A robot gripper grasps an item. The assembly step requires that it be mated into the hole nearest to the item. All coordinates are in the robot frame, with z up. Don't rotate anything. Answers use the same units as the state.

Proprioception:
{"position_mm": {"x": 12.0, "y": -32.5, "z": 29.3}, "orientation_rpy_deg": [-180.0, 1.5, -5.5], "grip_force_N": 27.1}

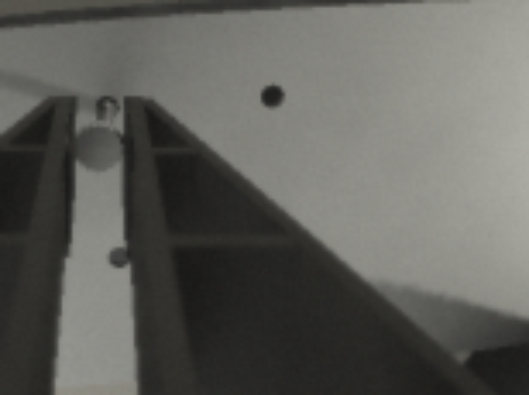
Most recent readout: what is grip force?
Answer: 27.1 N
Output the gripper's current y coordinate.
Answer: -32.5 mm
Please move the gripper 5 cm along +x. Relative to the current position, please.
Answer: {"x": 50.0, "y": 0.0, "z": 0.0}
